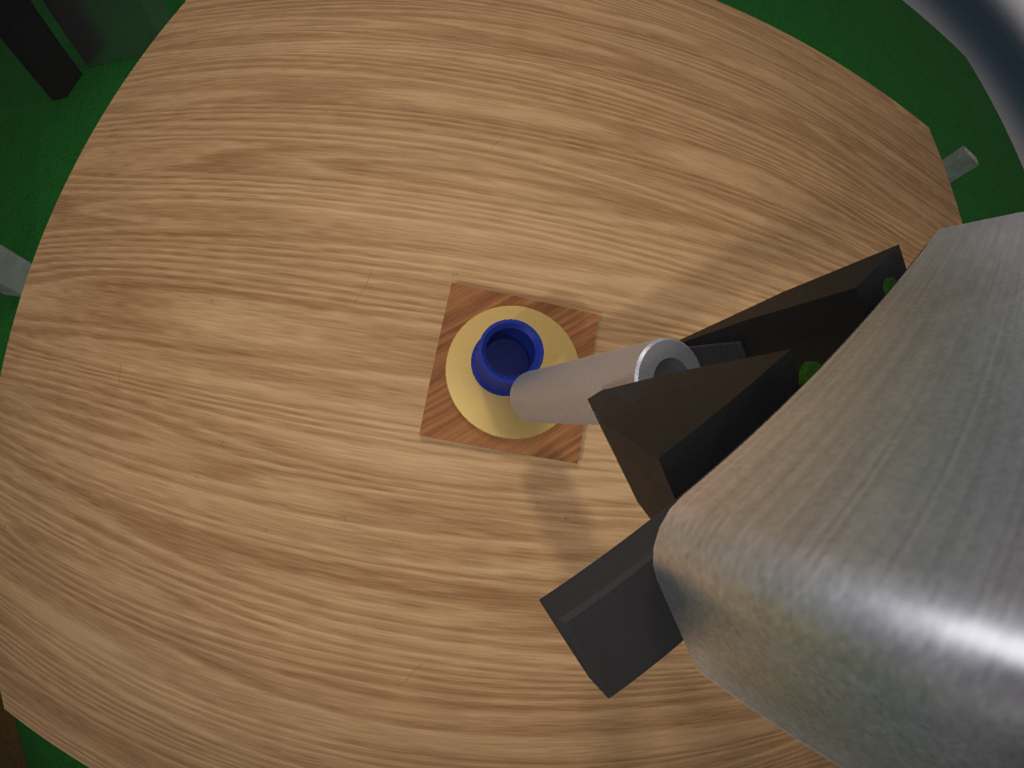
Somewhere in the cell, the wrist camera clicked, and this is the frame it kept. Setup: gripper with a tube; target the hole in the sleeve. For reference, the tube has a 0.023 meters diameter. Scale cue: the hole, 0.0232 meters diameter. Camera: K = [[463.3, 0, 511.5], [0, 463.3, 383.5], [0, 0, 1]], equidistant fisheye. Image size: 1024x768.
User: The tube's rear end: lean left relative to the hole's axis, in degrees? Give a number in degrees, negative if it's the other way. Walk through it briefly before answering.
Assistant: Tip at (534,396)
50 mm back along its center line: (587,391)
If it were straight, that would be at (561,375)
The difference has a component of 26.5 px right
At about 2.81 px/mm, that's 26.5 / 2.81 = 9.4 mm
Its rear end leans asin(9.4 / 50) = 11° that way, so its tip points left
Answer: -11
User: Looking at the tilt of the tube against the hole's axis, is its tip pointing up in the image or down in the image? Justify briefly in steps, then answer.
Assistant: Tip at (534,396)
50 mm back along its center line: (587,391)
If it were straight, that would be at (561,375)
The difference has a component of 14.6 px down in the image
At about 2.88 px/mm, that's 14.6 / 2.88 = 5.1 mm
Its rear end leans asin(5.1 / 50) = 6° that way, so its tip points up in the image
Answer: Up
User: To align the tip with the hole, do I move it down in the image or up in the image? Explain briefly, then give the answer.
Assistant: Tip at (534,396), hole at (511,350)
Gap along the axis ≈ 4.0 mm
Pushed straight in, it lands at (532,398)
Its miss has a component of 46.7 px down in the image
Scale that way ≈ 2.16 px/mm
Offset = 46.7 / 2.16 = 21.6 mm
Answer: Up
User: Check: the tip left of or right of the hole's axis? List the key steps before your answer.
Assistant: Tip at (534,396), hole at (511,350)
Gap along the axis ≈ 4.0 mm
Pushed straight in, it lands at (532,398)
Its miss has a component of 21.4 px right
Scale that way ≈ 2.18 px/mm
Offset = 21.4 / 2.18 = 9.8 mm
Answer: Right
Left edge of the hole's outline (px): (486,350)
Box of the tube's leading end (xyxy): [510, 371, 557, 422]
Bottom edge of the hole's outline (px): (511,375)
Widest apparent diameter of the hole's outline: 51 px
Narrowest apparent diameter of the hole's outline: 48 px
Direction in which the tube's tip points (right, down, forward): [-0.32, 0.06, 0.95]
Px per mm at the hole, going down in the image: 2.1
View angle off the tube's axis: 22°
